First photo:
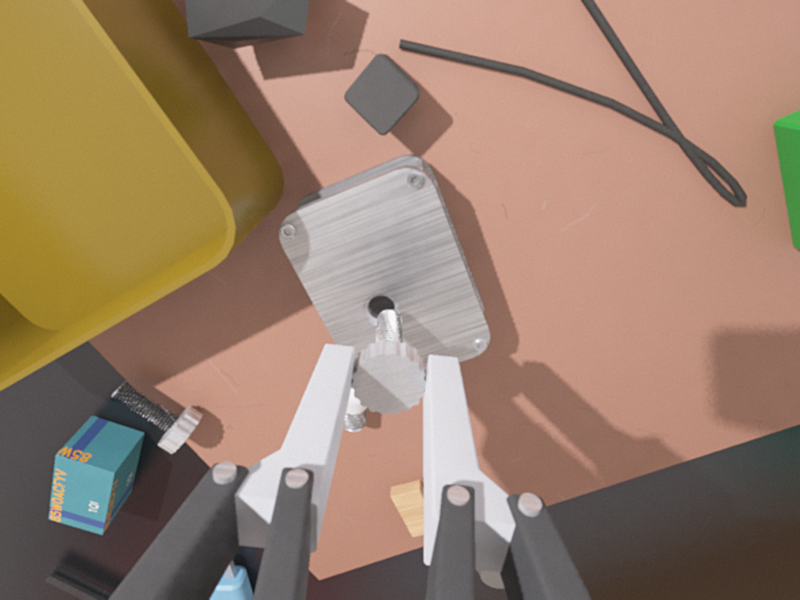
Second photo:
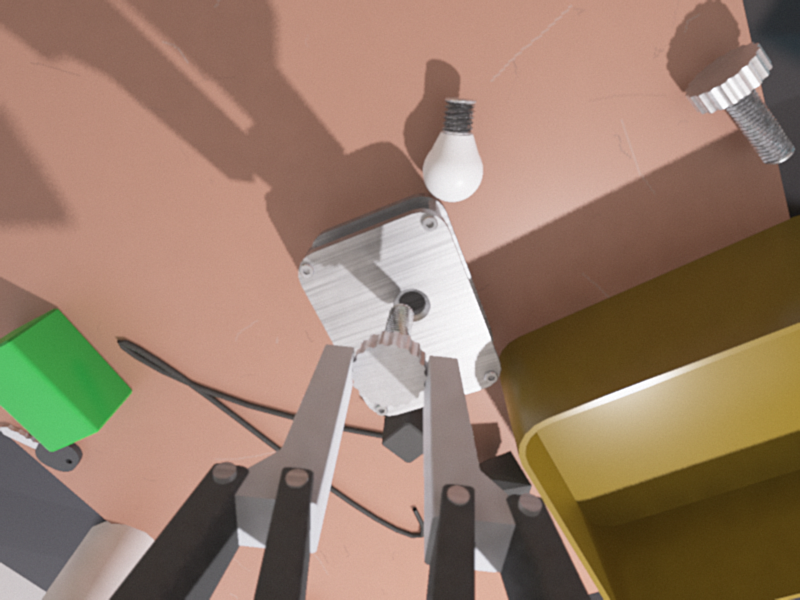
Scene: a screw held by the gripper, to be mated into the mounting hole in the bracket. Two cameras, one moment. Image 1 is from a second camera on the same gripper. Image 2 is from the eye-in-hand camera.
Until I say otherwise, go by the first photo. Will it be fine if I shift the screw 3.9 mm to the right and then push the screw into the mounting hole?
No. That move goes the wrong way. Swing the screw's back end 3° to the left, pivoting on its tip. Move the screw 3.9 mm to the left. Then push it straight in.
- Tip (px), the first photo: (389, 320)
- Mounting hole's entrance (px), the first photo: (381, 310)
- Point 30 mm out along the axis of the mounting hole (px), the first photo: (374, 350)
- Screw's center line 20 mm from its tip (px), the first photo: (389, 348)
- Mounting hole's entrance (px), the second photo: (411, 305)
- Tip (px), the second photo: (401, 314)
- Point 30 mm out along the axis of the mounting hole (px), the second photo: (410, 345)
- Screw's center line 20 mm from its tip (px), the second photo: (395, 341)
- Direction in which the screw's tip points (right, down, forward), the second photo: [0.10, -0.44, 0.89]
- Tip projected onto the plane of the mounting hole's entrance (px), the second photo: (402, 305)
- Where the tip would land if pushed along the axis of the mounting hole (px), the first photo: (390, 310)
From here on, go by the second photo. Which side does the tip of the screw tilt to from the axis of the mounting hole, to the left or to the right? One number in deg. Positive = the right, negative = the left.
3
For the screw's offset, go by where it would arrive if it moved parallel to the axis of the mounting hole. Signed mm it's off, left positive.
4.0 mm
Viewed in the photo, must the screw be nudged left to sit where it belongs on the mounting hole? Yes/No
No
